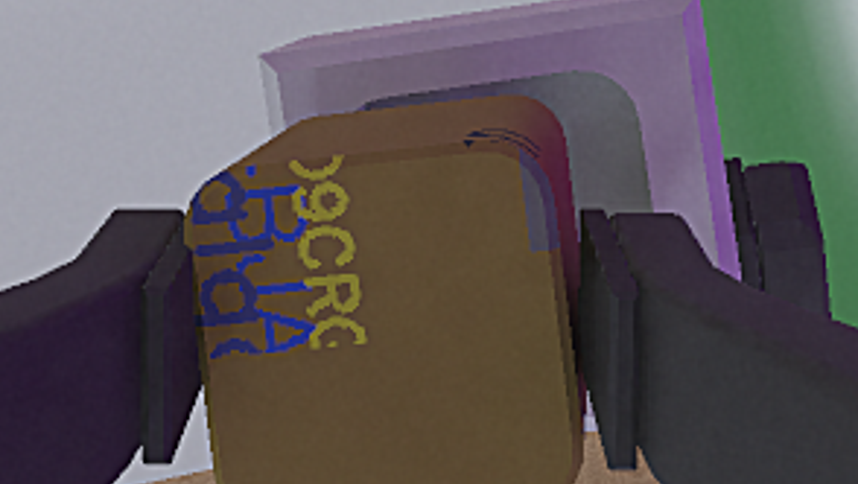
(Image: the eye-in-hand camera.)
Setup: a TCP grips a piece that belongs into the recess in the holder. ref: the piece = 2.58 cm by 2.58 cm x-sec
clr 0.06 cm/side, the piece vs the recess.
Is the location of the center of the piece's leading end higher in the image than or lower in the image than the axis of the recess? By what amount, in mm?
1 mm lower

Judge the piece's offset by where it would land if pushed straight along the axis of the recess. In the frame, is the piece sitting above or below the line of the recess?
Below
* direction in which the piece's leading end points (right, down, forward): [0.11, -0.04, 0.99]

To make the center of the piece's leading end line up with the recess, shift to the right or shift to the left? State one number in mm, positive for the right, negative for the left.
6

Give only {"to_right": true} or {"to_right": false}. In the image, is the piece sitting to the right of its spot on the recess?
{"to_right": false}
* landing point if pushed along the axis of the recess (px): (433, 246)
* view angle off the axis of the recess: 10°
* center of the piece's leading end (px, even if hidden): (429, 252)

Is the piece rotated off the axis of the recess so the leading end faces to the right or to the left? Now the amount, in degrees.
1° left

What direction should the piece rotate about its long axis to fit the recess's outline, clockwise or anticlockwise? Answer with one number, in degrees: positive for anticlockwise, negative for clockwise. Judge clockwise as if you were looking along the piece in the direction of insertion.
2

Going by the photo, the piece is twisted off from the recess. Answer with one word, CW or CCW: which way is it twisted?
CW

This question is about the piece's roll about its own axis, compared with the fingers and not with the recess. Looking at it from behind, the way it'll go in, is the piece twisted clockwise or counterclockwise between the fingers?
counterclockwise
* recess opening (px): (500, 235)
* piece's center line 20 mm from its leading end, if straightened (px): (401, 297)
